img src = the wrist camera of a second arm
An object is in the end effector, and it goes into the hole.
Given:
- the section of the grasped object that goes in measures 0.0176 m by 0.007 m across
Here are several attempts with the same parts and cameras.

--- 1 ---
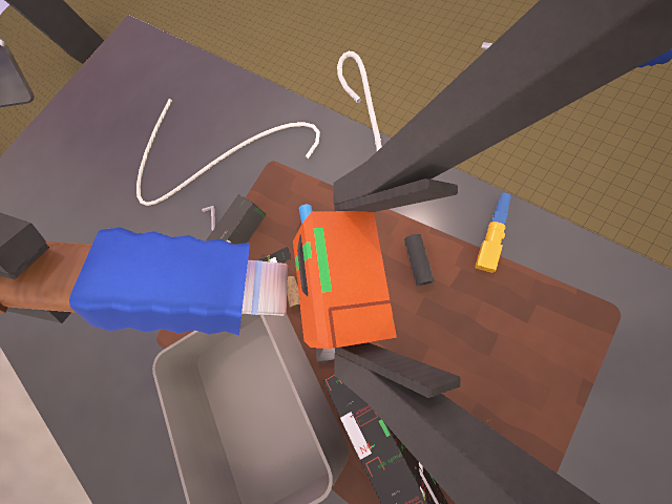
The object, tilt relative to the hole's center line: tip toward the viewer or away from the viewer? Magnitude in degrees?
toward, 2°

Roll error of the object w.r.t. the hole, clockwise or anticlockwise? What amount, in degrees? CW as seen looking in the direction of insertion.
anticlockwise, 15°
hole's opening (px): (301, 266)
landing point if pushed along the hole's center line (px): (299, 290)

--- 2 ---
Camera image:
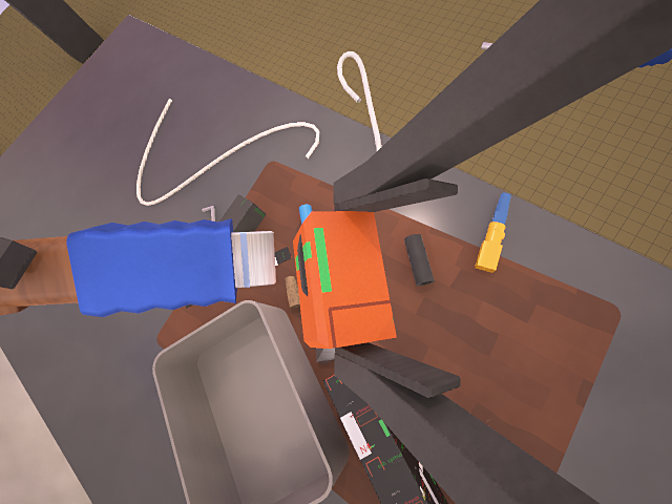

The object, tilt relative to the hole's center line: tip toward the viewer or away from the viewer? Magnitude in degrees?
toward, 3°

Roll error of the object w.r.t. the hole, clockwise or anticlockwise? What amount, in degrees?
clockwise, 27°
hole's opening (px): (301, 266)
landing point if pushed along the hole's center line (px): (294, 254)

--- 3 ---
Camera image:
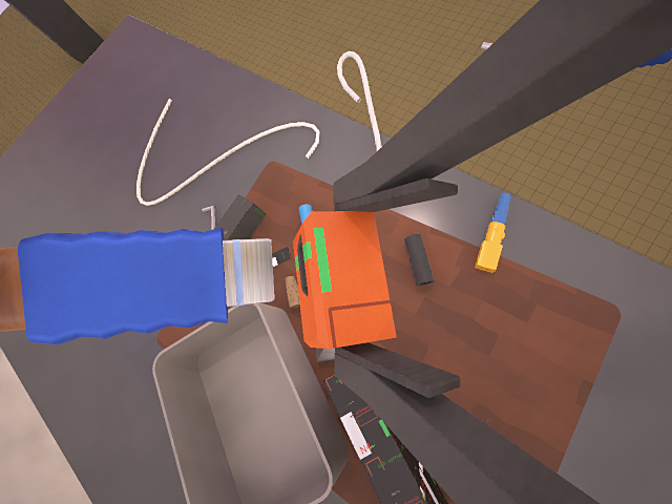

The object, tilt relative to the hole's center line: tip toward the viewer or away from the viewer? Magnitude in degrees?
0°

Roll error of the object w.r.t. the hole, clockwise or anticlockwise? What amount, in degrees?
clockwise, 18°
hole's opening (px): (301, 266)
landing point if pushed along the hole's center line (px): (303, 266)
